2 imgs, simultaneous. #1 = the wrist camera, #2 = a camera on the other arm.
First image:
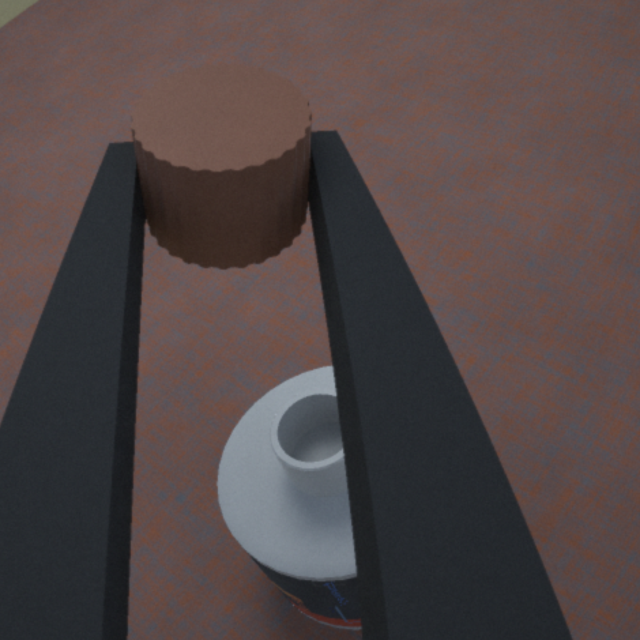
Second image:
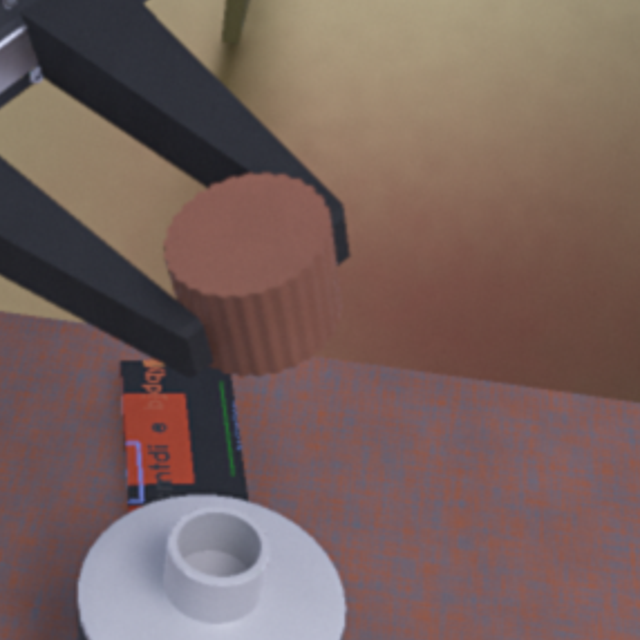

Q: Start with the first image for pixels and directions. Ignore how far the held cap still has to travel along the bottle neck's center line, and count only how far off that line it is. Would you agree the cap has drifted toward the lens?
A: No
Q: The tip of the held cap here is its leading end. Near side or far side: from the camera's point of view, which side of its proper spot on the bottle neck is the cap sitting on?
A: Far side
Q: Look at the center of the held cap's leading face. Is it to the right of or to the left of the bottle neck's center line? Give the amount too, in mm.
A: 2.5 mm right
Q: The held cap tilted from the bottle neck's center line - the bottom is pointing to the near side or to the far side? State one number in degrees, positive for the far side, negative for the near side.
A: 8
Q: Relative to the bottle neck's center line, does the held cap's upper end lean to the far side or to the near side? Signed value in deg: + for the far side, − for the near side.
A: -8
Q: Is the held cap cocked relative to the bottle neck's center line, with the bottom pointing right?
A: no
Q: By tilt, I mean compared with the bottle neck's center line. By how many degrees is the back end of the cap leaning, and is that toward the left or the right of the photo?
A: 15°, toward the right.
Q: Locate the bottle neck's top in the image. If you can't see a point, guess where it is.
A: (315, 427)
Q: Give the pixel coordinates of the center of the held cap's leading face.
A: (226, 208)
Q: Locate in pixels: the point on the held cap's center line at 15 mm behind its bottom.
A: (223, 151)
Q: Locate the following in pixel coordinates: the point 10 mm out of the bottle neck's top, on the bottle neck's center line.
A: (306, 408)
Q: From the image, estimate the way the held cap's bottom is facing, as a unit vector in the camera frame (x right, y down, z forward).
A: [0.09, 0.68, 0.73]
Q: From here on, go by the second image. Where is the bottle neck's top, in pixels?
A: (219, 544)
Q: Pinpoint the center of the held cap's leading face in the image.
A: (262, 315)
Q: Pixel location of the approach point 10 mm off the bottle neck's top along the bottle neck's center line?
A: (223, 519)
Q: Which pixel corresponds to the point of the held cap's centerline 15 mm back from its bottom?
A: (252, 266)
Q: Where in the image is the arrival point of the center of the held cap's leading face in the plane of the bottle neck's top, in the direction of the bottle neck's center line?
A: (221, 554)
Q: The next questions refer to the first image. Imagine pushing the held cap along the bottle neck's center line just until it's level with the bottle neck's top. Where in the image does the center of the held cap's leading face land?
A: (320, 416)
